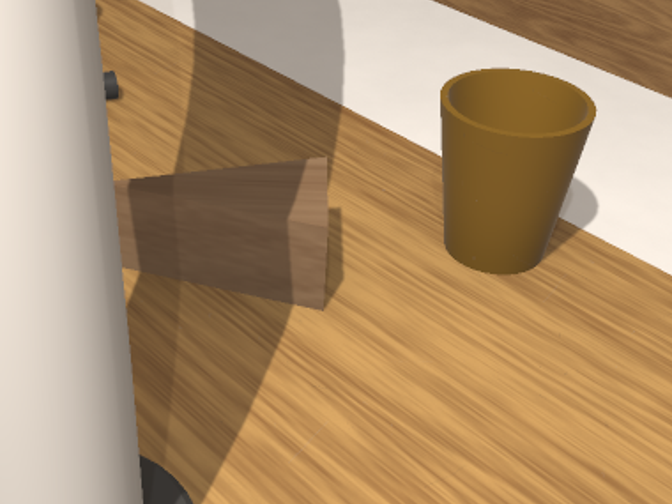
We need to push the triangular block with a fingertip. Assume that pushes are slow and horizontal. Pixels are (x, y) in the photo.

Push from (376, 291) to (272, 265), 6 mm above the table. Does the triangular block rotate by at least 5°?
No
